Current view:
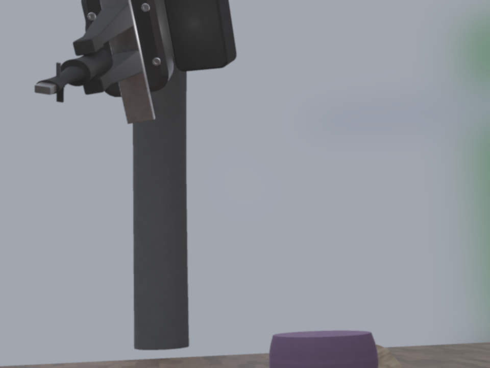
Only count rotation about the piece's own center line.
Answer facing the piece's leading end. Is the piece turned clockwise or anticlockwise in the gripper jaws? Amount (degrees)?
16 degrees clockwise
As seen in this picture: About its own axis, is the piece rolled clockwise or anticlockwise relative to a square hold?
clockwise
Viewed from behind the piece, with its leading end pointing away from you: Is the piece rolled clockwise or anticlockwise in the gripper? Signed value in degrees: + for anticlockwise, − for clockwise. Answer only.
16
